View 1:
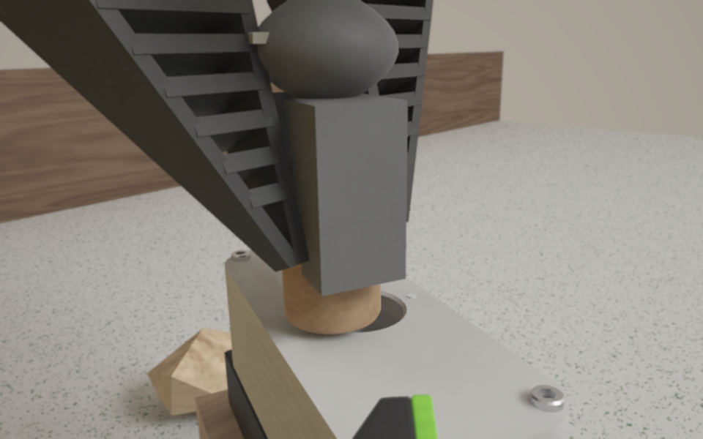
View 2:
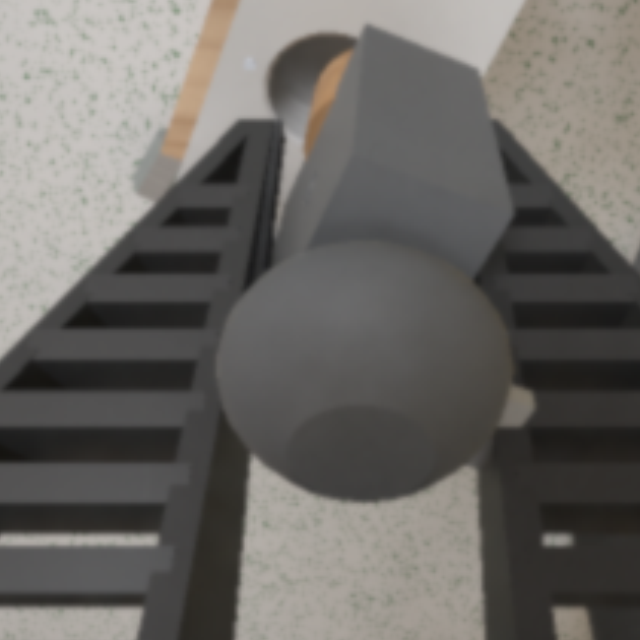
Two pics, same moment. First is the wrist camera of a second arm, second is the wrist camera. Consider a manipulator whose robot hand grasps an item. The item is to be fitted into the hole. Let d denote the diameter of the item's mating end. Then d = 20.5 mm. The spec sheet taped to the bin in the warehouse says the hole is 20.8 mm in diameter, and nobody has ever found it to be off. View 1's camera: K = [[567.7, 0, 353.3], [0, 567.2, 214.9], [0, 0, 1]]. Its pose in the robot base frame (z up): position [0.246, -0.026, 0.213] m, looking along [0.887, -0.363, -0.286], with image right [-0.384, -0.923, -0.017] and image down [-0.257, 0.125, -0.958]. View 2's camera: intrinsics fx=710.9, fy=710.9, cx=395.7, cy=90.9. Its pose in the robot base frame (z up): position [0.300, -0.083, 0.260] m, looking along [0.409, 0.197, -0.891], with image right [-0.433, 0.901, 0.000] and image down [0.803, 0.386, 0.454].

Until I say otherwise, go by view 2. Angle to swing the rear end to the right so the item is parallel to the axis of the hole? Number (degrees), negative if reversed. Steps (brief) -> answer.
Tip at (378, 101)
50 mm back along its center line: (366, 340)
If it were straight, that would be at (366, 340)
The difference has a component of 0.0 px to the right
At about 10.25 px/mm, that's 0.0 / 10.25 = 0.0 mm
Its rear end leans asin(0.0 / 50) = 0° that way
=> 0
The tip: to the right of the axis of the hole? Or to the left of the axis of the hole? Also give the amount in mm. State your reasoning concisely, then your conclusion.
Tip at (378, 101), hole at (331, 95)
Gap along the axis ≈ 2.1 mm
Pushed straight in, it lands at (378, 95)
Its miss has a component of 46.9 px to the right
Scale that way ≈ 6.15 px/mm
Offset = 46.9 / 6.15 = 7.6 mm
=> 7.6 mm right
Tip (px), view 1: (332, 311)
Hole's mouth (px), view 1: (357, 308)
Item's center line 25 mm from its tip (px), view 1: (329, 198)
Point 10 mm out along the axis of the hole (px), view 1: (356, 266)
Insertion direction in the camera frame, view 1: [0.02, 0.96, 0.29]
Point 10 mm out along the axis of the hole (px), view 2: (325, 125)
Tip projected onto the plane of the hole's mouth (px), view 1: (333, 320)
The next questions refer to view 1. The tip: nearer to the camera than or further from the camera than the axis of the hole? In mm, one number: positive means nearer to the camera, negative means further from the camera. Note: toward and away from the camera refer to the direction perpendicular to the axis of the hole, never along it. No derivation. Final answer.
5.6
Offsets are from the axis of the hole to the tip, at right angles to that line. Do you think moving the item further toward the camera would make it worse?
Yes
